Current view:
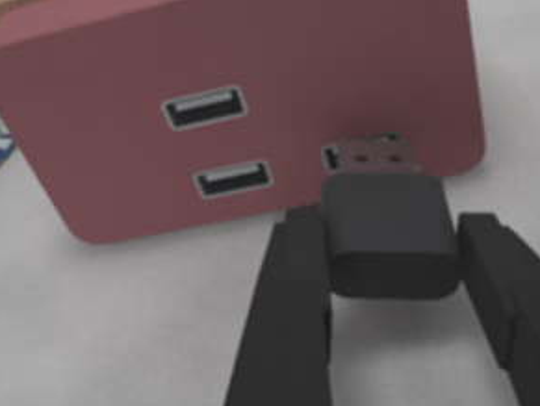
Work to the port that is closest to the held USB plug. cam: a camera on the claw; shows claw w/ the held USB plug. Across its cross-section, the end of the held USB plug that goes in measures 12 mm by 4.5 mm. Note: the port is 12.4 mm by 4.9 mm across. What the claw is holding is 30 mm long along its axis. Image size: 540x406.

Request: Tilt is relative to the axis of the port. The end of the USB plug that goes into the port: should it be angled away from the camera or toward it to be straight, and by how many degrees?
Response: Toward the camera, 3.0°
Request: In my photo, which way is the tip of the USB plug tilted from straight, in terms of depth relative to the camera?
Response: Away from the camera
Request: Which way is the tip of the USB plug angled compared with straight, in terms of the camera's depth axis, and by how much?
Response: Away from the camera, 3.0°
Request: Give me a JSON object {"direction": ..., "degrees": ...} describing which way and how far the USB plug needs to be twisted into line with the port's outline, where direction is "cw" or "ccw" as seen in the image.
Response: {"direction": "ccw", "degrees": 15.7}
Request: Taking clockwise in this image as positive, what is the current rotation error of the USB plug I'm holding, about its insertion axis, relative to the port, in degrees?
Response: +15.7°
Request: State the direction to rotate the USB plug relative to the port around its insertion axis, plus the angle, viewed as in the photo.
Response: counterclockwise, 15.7°
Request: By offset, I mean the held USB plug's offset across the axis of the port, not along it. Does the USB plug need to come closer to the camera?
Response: No.
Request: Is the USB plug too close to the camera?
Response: Yes.
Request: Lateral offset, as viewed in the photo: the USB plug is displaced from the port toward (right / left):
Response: Right
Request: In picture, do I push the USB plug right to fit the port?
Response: No
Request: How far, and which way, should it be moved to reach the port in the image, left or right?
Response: 2.0 mm left
